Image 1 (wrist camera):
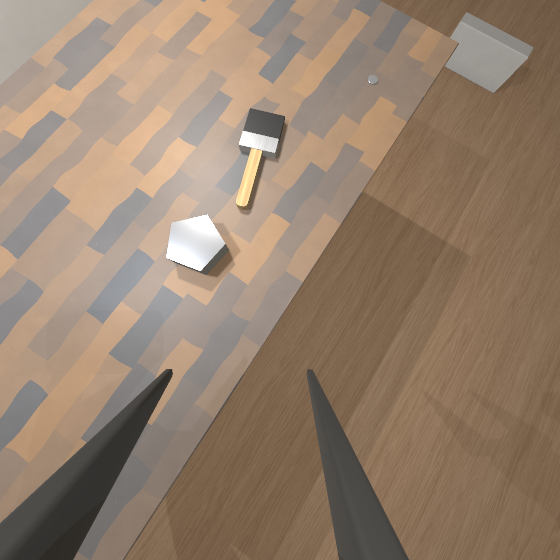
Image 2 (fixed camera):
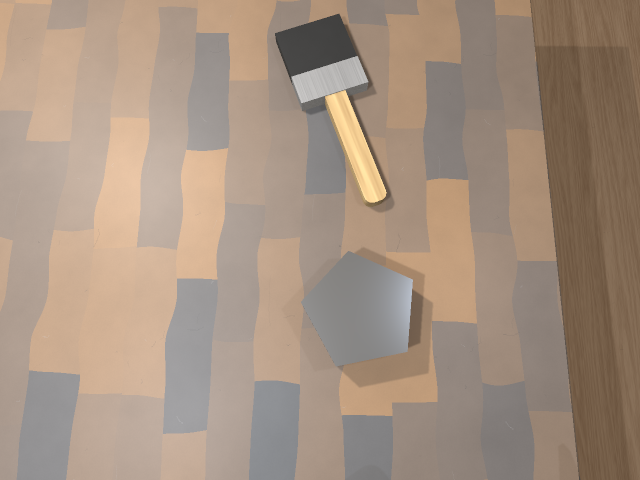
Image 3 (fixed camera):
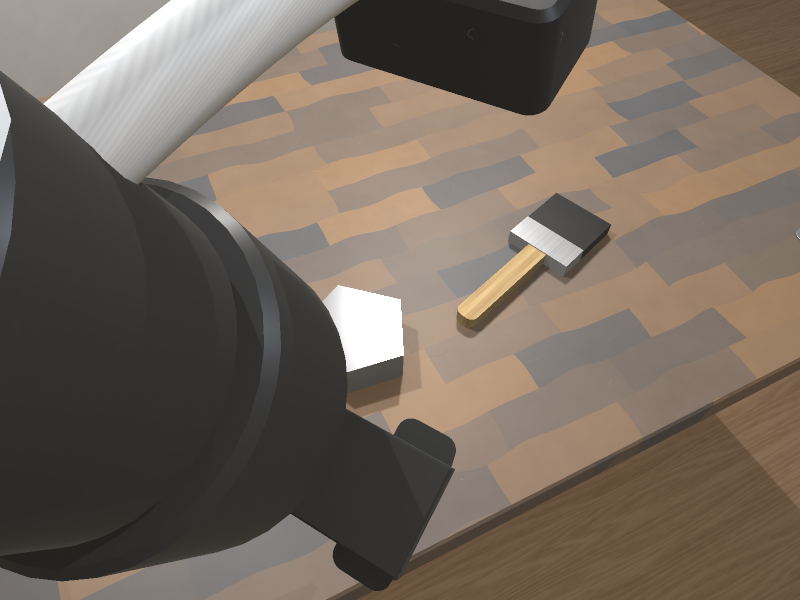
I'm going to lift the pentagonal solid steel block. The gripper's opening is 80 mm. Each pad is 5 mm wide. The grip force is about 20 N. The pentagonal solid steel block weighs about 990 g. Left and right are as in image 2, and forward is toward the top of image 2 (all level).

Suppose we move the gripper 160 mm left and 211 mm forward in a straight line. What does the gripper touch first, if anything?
Nothing
